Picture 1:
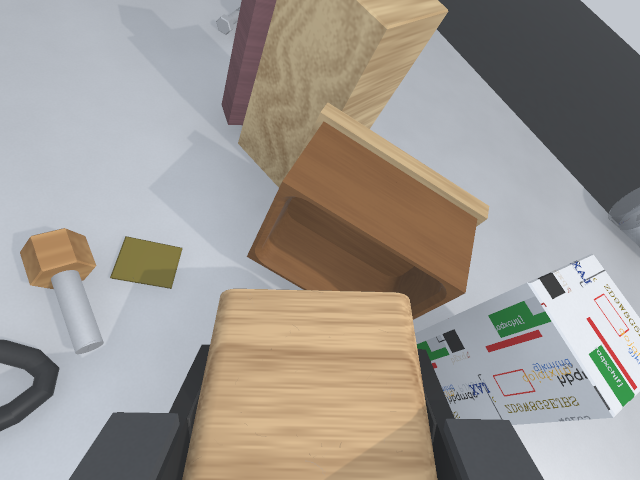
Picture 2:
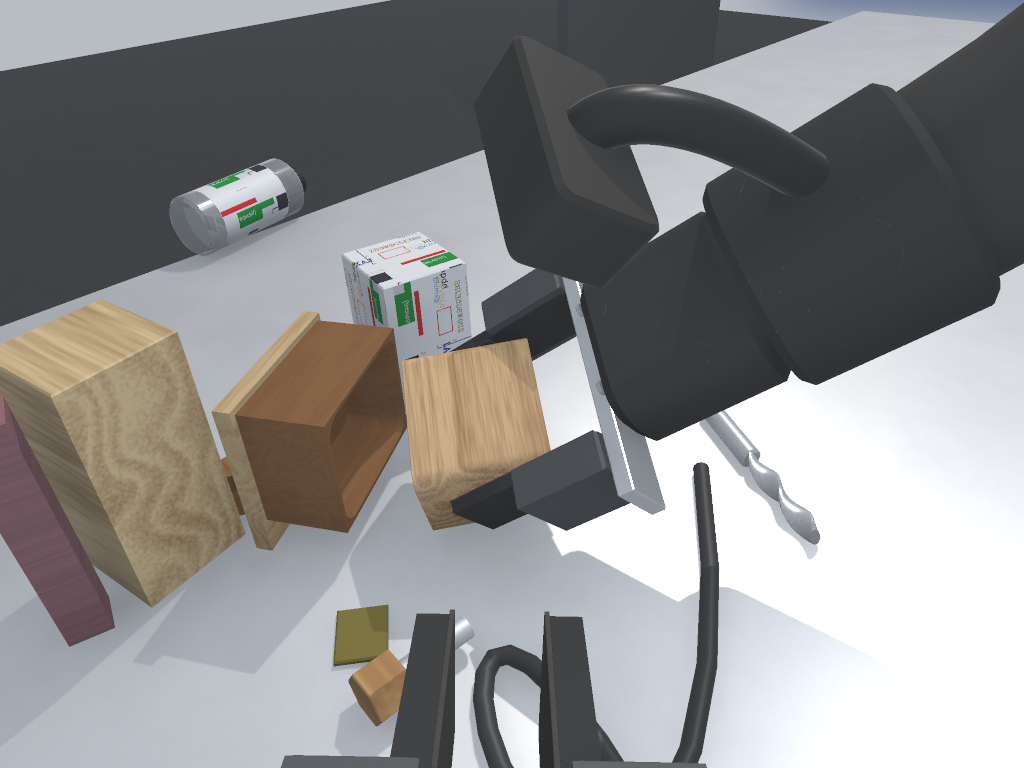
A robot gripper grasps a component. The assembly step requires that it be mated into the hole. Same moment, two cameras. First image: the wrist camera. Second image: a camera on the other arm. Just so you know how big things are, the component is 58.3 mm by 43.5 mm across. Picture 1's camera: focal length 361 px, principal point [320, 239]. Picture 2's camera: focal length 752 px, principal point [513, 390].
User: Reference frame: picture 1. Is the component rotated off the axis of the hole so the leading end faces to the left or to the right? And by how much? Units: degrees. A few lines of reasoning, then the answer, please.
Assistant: Leading end at [314, 321]
30 mm back along its center line: [312, 416]
If it were straight, that would be at [276, 408]
The difference has a component of 36.4 px to the right
At about 3.43 px/mm, that's 36.4 / 3.43 = 10.6 mm
Its tail end leans asin(10.6 / 30) = 21° that way, so its leading end points to the left
So: 21° left
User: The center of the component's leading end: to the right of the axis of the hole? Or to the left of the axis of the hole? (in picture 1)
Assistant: Left
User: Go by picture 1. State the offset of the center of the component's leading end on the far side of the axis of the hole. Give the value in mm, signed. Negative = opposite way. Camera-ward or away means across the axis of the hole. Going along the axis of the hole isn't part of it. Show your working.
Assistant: Picture 1: leading end at [314, 321], hole at [341, 272]
Picture 2: leading end at [417, 445], hole at [371, 426]
Let g be the gap along the axis, d the offset away from picture 1's camera, and s the offset to the right in picture 1
s ≈ -1.7 mm
In picture 1 it looks 19.1 mm out along the axis: 0.84 g + 0.54 d = 19.1
In picture 2 it looks 5.0 mm across the axis (down is positive): 0.6 d - 0.8 s = 5.0
Solving: g = 18.8 mm, d = 6.1 mm
So: +6.1
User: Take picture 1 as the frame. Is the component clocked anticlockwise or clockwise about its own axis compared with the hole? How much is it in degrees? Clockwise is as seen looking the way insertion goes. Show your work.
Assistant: Across its leading end, its midline runs from [229, 319] to [399, 323]
Matched to the hole, that would run from [230, 305] to [387, 335]
So it's rolled about 22° anticlockwise
So: 22° anticlockwise
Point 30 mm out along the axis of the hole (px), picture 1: [309, 346]
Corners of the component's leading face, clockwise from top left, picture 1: [216, 287], [413, 292], [388, 347], [239, 343]
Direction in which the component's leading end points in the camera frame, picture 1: [0.01, -0.79, 0.61]
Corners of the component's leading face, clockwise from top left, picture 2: [400, 354], [422, 412], [435, 535], [412, 487]
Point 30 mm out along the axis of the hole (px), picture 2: [444, 436]
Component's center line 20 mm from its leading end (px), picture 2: [467, 436]
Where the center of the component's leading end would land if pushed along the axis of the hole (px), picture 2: [373, 439]
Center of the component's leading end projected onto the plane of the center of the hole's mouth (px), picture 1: [333, 278]
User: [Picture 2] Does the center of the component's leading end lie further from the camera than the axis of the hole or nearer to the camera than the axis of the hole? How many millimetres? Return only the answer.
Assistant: 4.0 mm further
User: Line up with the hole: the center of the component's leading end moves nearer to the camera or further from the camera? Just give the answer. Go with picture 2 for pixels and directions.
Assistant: Nearer
